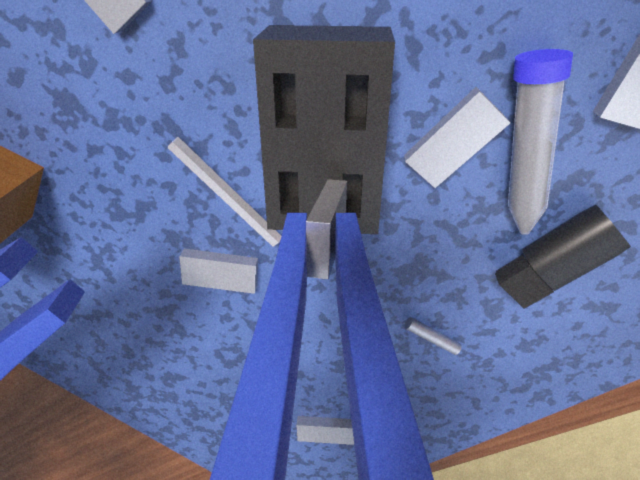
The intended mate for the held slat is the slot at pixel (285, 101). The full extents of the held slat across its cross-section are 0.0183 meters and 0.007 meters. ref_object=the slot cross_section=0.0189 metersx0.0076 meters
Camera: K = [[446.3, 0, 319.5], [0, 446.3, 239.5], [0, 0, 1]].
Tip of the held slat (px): [336, 203]
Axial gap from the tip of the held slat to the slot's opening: 9.1 mm
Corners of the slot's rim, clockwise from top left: [272, 72], [295, 73], [296, 128], [275, 127]
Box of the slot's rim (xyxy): [272, 72, 296, 128]
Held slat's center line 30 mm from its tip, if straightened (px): [331, 250]

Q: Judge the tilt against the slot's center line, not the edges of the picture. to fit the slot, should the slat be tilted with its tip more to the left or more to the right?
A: left

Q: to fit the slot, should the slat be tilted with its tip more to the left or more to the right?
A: left
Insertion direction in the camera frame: [0.08, -0.55, 0.83]

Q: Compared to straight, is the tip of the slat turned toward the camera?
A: No
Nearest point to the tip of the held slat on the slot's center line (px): [281, 109]

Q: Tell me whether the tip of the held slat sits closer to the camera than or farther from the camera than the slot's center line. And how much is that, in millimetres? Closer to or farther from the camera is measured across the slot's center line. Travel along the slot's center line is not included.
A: Farther, 28.8 mm

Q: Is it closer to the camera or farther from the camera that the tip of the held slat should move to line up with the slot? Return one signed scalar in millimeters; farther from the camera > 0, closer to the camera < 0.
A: -28.8
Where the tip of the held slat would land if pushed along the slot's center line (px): [337, 192]
